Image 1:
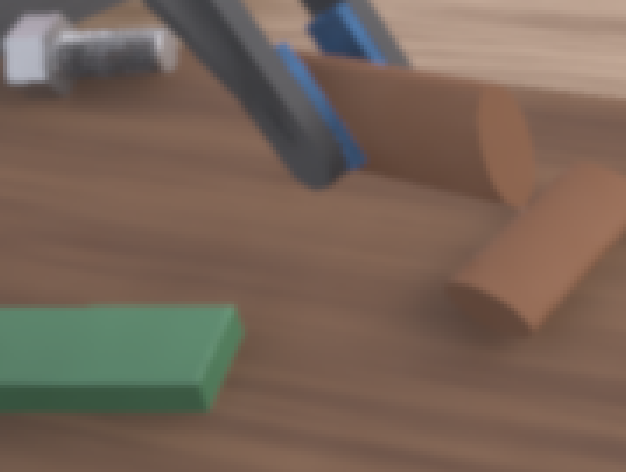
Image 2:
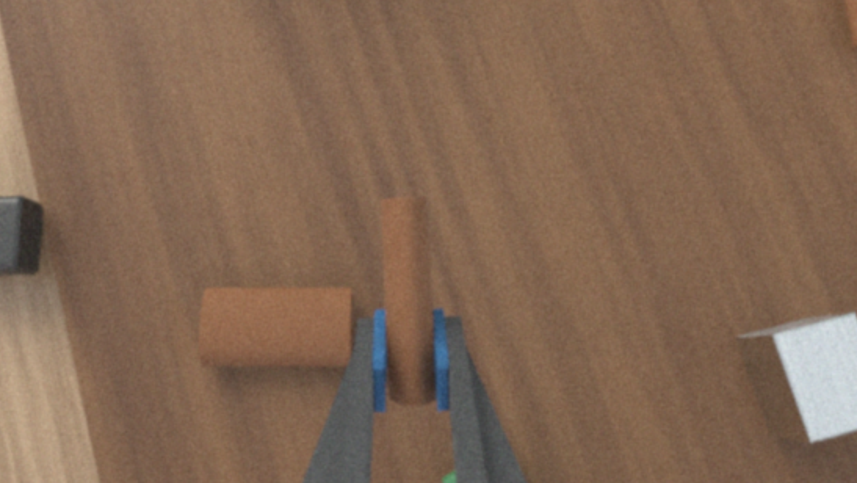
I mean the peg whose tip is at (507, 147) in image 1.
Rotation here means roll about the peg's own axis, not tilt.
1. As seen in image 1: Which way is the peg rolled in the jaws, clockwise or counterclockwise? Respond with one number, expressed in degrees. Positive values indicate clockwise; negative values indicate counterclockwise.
-4.7

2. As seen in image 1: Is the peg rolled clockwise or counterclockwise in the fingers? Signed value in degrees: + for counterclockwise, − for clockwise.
+4.7

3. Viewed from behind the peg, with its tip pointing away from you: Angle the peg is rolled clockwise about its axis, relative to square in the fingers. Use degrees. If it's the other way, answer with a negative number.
+4.7

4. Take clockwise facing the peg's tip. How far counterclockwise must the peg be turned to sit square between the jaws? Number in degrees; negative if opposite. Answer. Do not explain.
-4.7
